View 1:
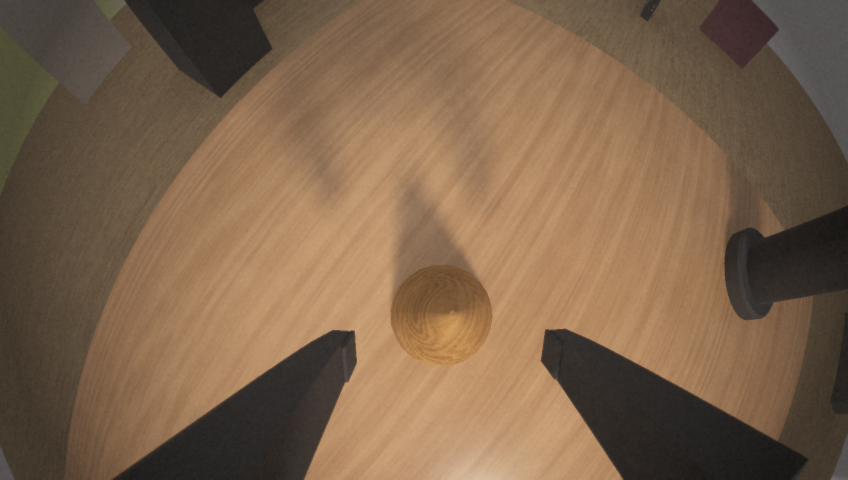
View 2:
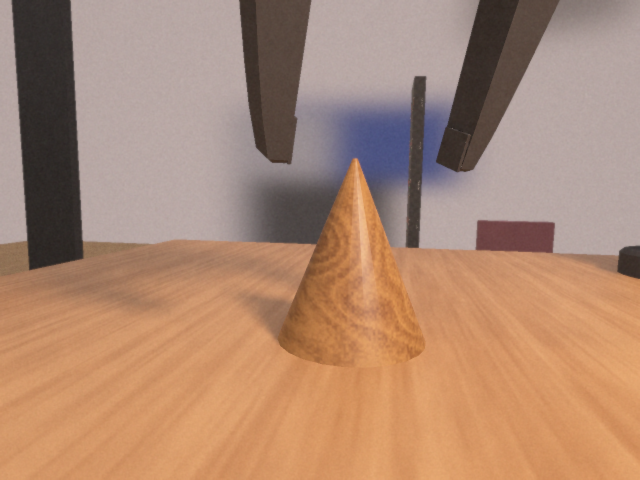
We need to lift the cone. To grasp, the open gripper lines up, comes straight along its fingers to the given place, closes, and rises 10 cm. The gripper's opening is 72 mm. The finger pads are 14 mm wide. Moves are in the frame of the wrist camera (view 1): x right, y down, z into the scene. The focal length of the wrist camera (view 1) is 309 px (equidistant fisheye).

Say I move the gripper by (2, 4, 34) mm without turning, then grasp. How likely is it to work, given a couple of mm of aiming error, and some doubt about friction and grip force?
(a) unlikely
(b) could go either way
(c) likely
b

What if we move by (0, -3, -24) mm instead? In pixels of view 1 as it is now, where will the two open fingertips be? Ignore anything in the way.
(339, 363) and (569, 359)

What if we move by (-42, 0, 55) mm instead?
(305, 310) and (431, 315)
